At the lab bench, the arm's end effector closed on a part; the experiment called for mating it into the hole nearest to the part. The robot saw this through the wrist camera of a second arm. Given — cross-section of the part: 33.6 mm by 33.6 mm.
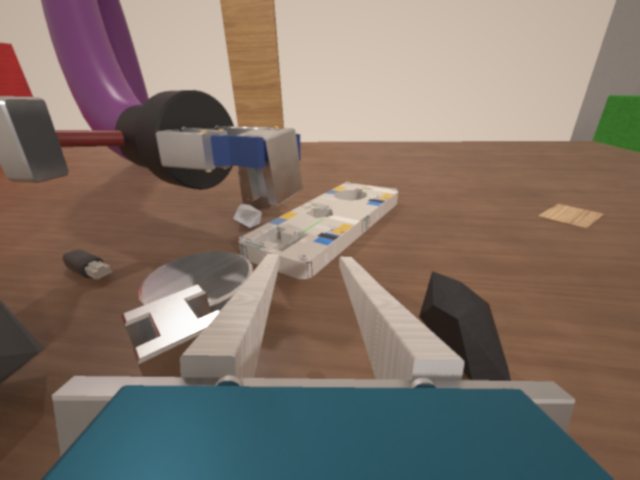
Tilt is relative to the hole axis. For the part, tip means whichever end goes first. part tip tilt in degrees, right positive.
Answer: 4
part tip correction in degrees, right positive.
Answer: -4
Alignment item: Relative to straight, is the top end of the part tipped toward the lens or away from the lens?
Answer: The top end is tipped 4° toward the lens.
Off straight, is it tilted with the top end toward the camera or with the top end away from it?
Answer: Top toward
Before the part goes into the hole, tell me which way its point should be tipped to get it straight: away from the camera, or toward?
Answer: Toward
